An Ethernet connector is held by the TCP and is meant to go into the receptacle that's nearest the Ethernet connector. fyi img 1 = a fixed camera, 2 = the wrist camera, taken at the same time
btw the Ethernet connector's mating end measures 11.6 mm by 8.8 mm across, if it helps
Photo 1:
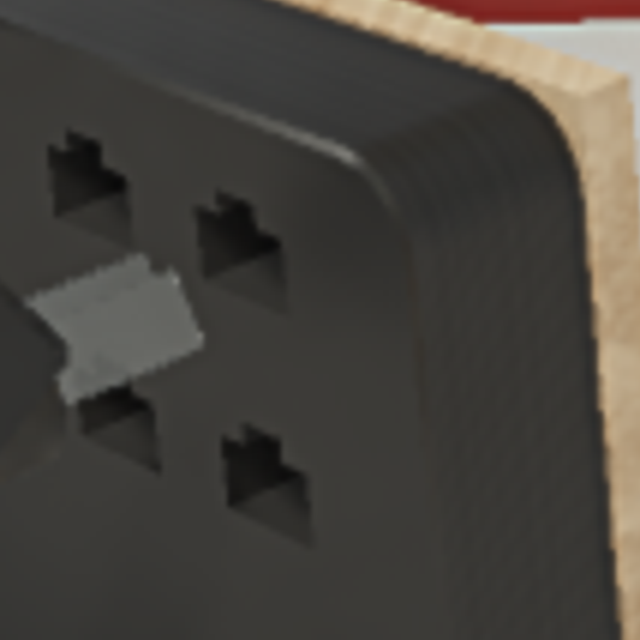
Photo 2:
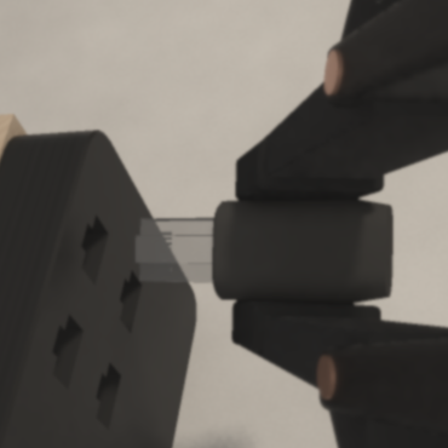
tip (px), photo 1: (157, 321)
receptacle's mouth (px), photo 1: (241, 260)
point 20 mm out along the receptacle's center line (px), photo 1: (41, 342)
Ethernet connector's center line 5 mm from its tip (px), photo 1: (107, 342)
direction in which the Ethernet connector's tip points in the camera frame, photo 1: [0.73, -0.25, 0.63]
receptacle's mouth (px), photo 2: (95, 250)
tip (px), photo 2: (145, 250)
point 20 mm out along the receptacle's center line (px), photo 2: (195, 250)
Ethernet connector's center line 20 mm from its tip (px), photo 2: (249, 250)
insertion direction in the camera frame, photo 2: [-0.90, -0.02, 0.44]
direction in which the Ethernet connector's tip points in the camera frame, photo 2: [-0.90, -0.02, 0.44]
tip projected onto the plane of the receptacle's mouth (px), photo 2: (99, 250)
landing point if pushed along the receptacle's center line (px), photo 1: (250, 282)

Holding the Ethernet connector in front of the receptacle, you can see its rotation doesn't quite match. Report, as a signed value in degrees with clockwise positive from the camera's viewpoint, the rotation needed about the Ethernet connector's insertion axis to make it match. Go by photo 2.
+29 degrees

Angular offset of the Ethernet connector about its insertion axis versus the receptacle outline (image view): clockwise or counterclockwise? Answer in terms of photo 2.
counterclockwise

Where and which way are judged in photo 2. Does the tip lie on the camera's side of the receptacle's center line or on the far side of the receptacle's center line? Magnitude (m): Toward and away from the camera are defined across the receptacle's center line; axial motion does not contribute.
0.002 m to the far side
